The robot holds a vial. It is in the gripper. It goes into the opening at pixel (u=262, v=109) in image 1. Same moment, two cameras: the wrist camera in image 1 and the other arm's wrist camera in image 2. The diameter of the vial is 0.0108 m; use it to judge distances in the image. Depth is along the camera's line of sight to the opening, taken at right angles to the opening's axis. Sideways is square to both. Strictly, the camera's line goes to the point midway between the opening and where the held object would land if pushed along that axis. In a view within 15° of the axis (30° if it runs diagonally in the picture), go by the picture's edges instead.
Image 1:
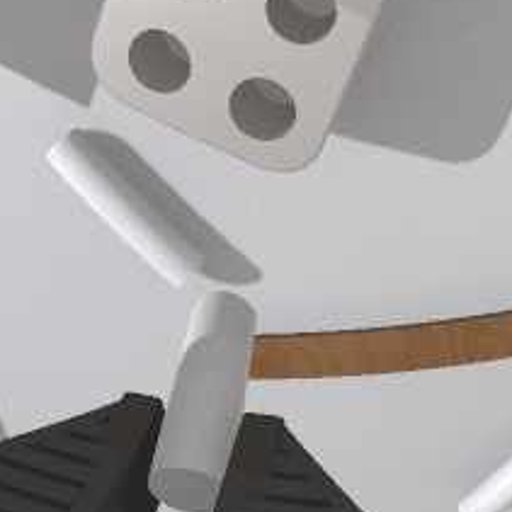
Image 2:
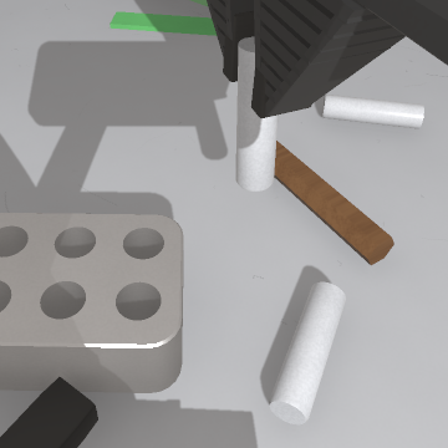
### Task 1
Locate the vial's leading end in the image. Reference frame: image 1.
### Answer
[226, 312]

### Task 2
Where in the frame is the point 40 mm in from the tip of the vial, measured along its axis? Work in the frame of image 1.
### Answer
[191, 483]

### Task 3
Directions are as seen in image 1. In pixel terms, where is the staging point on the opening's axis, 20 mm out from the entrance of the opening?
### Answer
[234, 157]

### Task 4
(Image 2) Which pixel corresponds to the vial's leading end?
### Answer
[254, 181]

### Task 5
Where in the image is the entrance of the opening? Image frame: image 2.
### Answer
[143, 243]

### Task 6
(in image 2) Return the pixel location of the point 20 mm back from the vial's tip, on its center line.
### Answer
[257, 120]

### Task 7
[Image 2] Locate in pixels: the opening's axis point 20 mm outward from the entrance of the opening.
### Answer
[140, 194]

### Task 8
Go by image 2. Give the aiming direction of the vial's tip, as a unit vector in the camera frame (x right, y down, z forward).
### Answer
[0.05, 0.82, 0.57]

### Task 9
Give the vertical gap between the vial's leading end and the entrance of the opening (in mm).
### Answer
18.6 mm

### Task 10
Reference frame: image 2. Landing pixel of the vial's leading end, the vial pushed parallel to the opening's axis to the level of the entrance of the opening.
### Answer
[249, 225]

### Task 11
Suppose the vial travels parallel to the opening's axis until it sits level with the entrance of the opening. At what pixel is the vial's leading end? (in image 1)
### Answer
[249, 257]

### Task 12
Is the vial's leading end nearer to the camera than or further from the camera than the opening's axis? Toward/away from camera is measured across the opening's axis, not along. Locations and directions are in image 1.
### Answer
further

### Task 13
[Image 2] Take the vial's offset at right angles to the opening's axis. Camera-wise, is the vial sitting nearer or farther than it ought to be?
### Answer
farther
